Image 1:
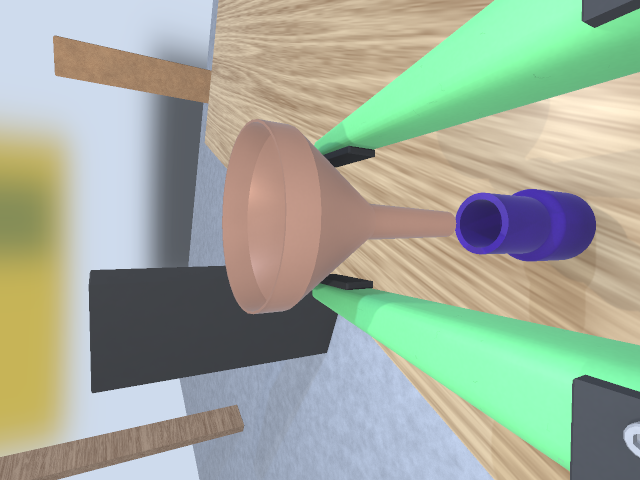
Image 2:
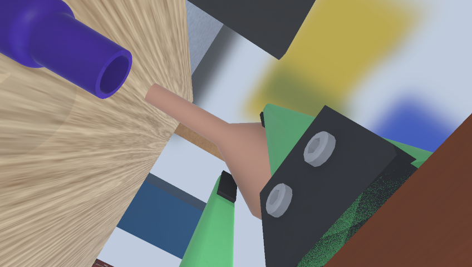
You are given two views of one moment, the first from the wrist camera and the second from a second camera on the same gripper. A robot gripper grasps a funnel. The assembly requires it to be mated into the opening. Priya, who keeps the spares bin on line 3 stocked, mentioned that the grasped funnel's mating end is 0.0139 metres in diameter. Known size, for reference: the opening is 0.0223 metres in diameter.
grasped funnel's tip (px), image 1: (445, 224)
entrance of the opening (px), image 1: (479, 223)
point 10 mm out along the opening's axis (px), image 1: (464, 223)
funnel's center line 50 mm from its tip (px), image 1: (352, 221)
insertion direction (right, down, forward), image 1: [0.87, 0.00, 0.49]
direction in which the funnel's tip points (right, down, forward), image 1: [0.87, 0.00, 0.49]
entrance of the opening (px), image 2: (115, 75)
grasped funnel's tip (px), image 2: (150, 92)
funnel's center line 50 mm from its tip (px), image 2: (231, 139)
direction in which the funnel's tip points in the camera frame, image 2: [-0.85, -0.51, -0.12]
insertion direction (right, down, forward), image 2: [-0.86, -0.51, -0.12]
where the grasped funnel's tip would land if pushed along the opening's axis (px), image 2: (118, 73)
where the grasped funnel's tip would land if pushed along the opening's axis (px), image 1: (474, 225)

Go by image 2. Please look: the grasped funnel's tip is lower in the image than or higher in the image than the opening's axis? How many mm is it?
higher, 1.6 mm

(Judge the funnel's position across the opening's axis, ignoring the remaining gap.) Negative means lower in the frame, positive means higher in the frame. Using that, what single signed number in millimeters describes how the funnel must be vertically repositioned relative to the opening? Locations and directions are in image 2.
-1.6 mm

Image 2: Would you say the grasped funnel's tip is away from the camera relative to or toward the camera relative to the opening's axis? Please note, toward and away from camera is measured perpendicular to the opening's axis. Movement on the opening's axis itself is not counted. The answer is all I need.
away

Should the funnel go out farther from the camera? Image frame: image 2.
No
